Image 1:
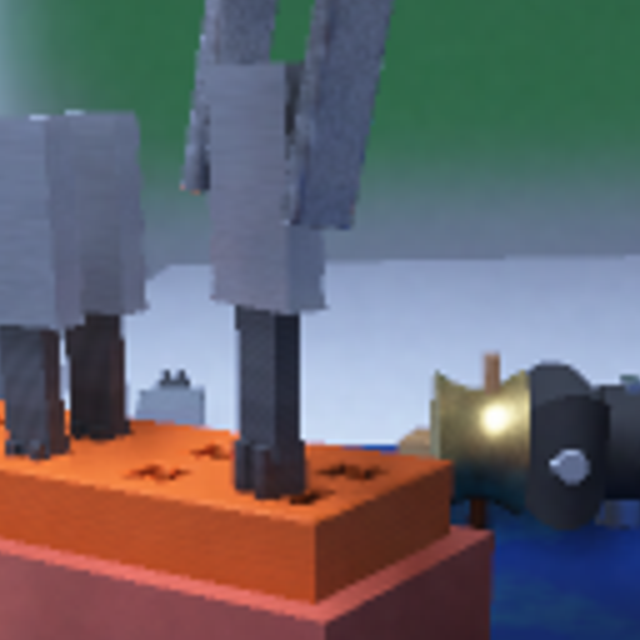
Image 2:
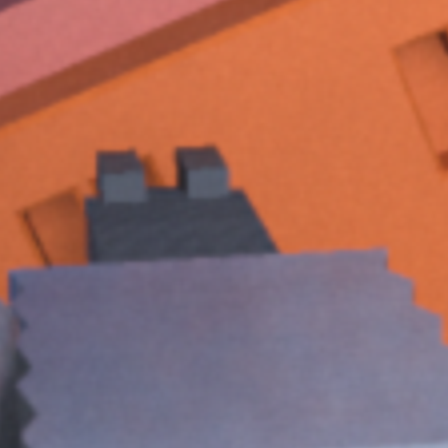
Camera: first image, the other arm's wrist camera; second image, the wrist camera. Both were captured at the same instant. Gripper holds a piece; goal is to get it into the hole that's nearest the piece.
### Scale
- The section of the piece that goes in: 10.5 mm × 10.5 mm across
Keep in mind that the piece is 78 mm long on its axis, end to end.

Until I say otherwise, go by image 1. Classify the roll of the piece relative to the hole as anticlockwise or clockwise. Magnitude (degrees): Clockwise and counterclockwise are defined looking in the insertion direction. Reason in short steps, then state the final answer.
Across its tip, its midline runs from (249,496) to (290,488)
Matched to the hole, that would run from (255,497) to (284,486)
So it's rolled about 21° clockwise
So: 21° clockwise
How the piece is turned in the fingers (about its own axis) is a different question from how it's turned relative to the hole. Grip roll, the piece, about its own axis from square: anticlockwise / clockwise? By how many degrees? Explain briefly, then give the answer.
Across its tip, its midline runs from (249,496) to (290,488)
Square in the fingers, that would run from (248,496) to (290,488)
So it's rolled about 0°
So: 0°
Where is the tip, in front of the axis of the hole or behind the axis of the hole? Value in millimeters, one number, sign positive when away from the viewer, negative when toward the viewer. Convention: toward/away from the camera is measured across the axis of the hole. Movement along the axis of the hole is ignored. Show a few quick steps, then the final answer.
Image 1: tip at (269,492), hole at (296,494)
Image 2: tip at (157,205), hole at (112,248)
Let g be the gap along the axis, d the offset away from image 1's camera, and s the offset to the right in image 1
s ≈ -5.4 mm
In image 1 it looks 0.5 mm out along the axis: 0.97 g + 0.26 d = 0.5
In image 2 it looks 4.8 mm across the axis (right is positive): 0.68 d - 0.73 s = 4.8
Solving: g = 0.2 mm, d = 1.3 mm
So: +1.3
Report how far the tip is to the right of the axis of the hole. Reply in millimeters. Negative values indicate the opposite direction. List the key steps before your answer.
Tip at (269,492), hole at (296,494)
Gap along the axis ≈ 0.1 mm
Pushed straight in, it lands at (269,492)
Its miss has a component of 26.9 px to the left
Scale that way ≈ 4.99 px/mm
Offset = 26.9 / 4.99 = 5.4 mm
So: -5.4
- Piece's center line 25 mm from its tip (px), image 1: (267,366)
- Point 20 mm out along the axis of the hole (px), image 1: (295,393)
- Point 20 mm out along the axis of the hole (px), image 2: (129,307)
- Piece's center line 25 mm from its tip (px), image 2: (185,275)
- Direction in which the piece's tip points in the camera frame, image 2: [-0.11, -0.26, 0.96]
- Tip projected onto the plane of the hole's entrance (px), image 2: (157,205)
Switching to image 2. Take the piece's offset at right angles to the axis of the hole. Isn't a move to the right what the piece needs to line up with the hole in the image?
No
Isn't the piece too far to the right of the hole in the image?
Yes
